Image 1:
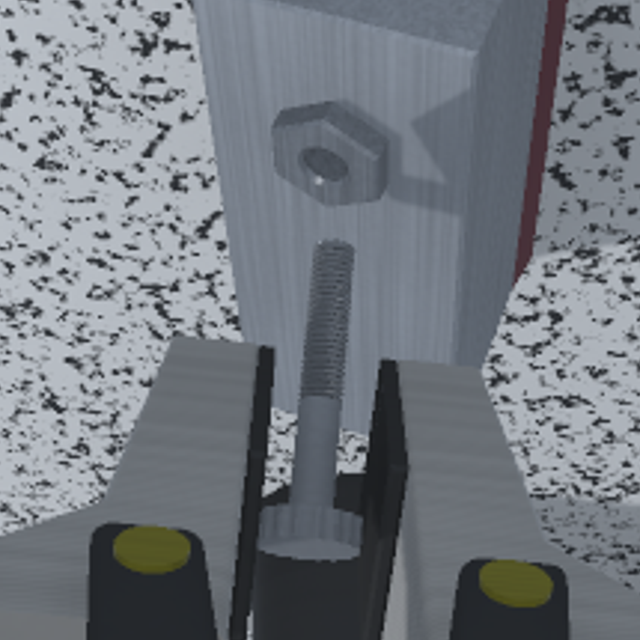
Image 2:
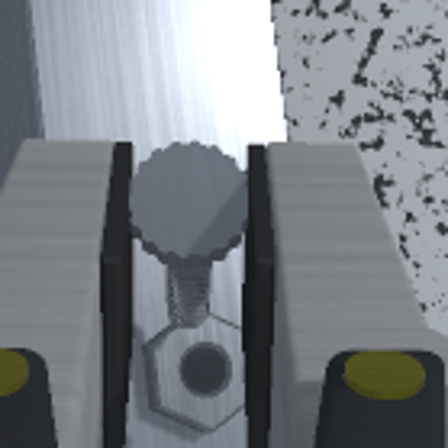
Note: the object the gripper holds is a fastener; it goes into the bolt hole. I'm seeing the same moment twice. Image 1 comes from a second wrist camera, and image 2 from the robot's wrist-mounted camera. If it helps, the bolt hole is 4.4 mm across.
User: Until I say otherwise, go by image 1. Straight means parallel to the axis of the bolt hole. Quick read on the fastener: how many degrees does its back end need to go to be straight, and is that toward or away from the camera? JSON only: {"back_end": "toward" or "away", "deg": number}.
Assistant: {"back_end": "toward", "deg": 9}

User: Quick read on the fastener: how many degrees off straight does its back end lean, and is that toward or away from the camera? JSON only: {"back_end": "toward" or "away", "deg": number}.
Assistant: {"back_end": "away", "deg": 9}

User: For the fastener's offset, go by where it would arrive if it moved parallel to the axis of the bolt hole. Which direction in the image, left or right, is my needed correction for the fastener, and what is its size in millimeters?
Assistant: Left, 4 mm

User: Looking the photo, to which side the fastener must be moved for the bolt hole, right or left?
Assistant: Left

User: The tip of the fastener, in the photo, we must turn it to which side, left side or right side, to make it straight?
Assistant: right

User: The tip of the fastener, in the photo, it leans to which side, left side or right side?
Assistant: left

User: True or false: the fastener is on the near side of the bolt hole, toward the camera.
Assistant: False

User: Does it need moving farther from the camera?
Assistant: No.

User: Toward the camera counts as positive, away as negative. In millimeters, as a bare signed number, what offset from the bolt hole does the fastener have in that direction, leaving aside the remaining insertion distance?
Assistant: -5
